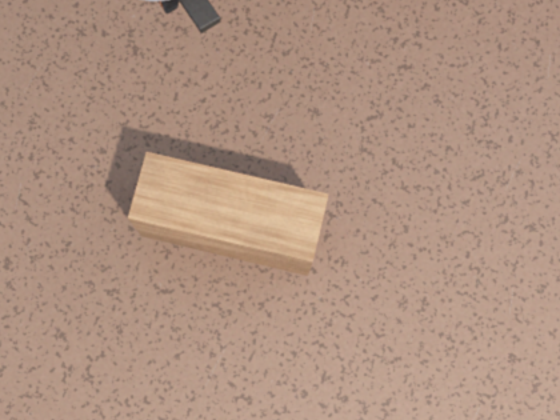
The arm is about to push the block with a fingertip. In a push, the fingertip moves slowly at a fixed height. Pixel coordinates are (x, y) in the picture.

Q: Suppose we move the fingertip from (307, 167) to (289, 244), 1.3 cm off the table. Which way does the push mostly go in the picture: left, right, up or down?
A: down

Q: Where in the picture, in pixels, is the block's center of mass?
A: (230, 216)

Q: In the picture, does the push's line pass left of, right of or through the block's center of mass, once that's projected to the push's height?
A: Right of it

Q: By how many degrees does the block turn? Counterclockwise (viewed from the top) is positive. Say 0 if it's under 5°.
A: -32
